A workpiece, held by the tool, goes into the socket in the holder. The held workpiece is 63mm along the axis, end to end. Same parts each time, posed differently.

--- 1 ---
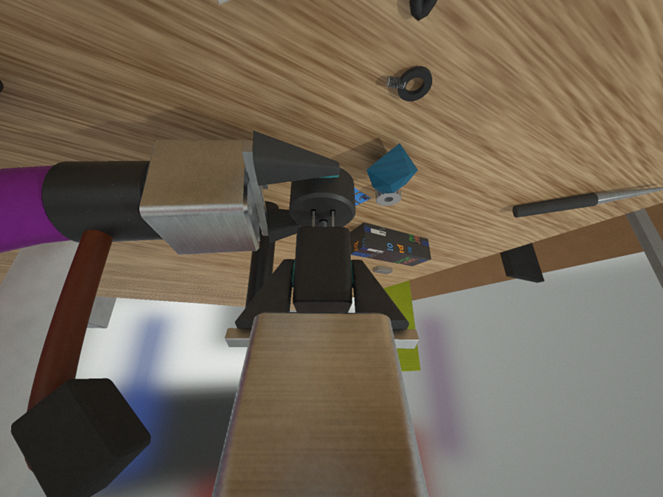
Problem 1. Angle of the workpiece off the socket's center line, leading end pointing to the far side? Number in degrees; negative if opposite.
0
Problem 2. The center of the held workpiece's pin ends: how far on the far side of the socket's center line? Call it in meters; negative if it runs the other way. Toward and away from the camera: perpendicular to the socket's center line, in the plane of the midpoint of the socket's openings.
0.0001
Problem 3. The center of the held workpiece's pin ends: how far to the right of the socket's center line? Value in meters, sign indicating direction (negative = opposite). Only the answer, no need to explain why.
0.0001
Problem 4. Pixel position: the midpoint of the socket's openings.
(323,217)

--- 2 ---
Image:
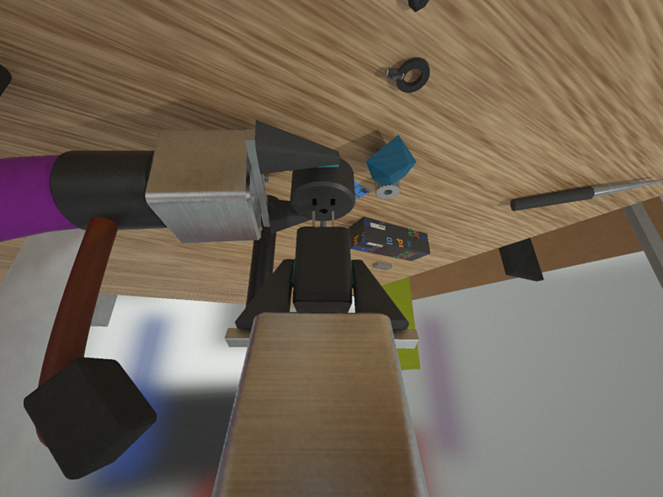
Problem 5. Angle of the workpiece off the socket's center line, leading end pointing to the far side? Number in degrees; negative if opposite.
0
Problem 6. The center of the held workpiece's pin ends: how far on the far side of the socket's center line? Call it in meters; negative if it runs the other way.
0.0000
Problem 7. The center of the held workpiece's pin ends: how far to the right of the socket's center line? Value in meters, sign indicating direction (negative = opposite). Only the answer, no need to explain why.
0.0000
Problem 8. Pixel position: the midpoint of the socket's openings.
(323,206)

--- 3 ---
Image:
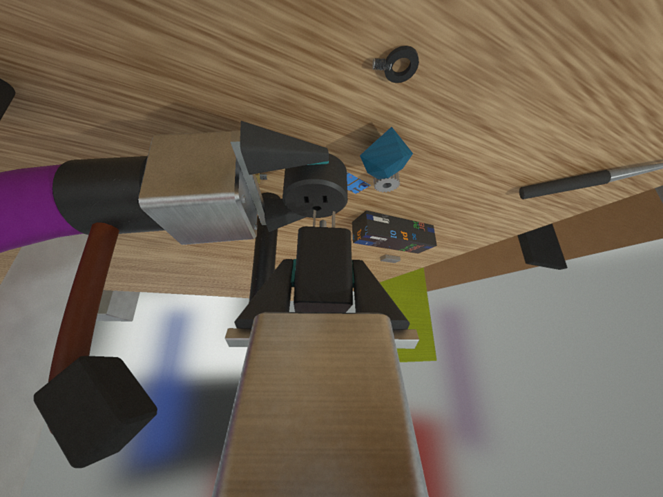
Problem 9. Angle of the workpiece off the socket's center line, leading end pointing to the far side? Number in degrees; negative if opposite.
0
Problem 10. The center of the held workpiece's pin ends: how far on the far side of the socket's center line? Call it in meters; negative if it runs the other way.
-0.0002
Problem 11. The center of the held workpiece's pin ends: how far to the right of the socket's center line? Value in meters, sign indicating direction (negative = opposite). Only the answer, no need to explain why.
0.0052
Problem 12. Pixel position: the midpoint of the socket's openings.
(316,203)

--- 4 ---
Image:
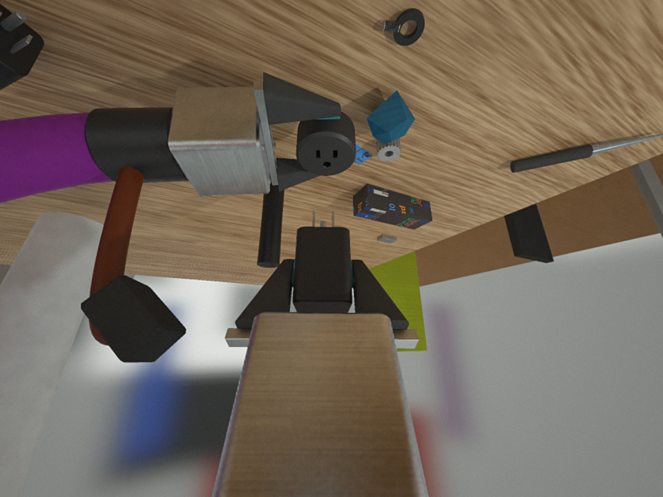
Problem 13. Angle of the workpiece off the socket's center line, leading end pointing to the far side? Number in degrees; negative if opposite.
3
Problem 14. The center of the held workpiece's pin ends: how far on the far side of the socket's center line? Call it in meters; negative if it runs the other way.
0.0012
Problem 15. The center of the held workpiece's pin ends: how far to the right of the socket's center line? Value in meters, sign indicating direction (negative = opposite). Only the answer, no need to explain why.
-0.0021
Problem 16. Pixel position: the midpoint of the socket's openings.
(326,159)

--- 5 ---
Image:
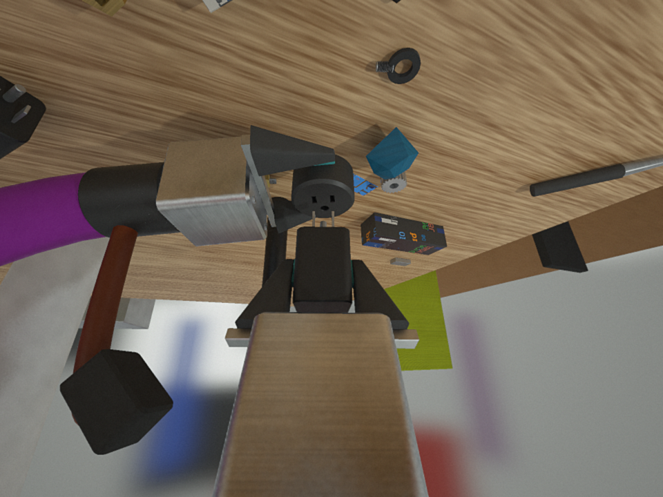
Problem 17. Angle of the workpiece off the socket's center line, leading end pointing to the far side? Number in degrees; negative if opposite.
0
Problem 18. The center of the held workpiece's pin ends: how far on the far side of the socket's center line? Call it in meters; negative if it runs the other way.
-0.0027
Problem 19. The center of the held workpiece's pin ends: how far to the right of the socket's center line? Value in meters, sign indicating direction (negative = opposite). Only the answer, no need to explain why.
-0.0003
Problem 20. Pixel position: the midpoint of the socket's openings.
(323,203)

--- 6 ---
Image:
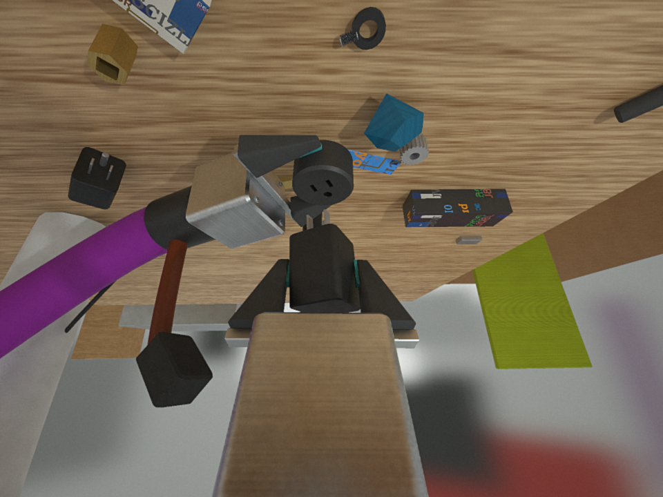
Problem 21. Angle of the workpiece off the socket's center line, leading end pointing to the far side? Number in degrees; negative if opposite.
0
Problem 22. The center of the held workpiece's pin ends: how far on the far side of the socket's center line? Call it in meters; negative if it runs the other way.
-0.0027
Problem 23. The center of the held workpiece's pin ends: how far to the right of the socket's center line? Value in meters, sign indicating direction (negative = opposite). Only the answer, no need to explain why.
-0.0016
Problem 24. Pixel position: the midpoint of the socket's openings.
(324,190)

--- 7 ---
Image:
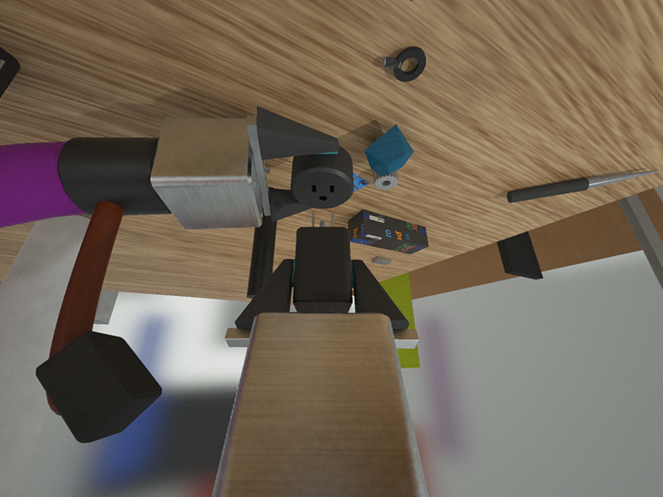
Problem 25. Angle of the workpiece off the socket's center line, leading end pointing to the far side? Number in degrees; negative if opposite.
0
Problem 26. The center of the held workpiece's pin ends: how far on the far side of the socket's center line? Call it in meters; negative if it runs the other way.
0.0002
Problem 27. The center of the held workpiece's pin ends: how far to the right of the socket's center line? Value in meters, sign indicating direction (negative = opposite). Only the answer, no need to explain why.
0.0002
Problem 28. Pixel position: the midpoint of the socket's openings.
(322,193)

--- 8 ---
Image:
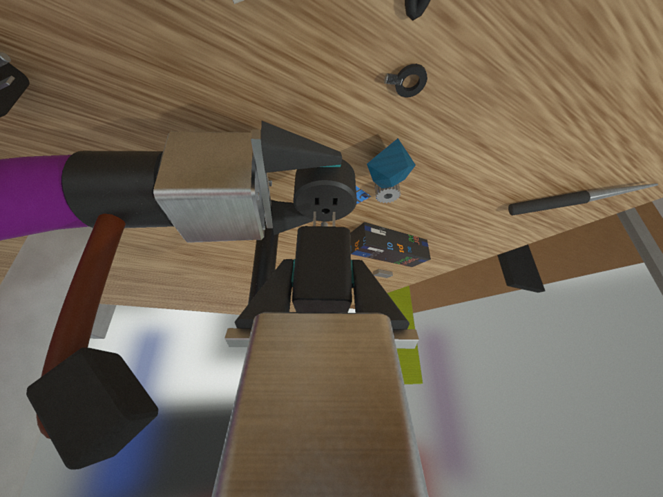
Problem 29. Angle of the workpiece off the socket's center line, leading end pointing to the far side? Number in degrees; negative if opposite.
-1
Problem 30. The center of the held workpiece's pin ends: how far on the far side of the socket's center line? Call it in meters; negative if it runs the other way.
-0.0018
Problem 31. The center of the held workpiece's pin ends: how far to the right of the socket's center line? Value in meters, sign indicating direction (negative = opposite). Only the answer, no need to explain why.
-0.0010
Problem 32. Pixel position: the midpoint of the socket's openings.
(325,206)
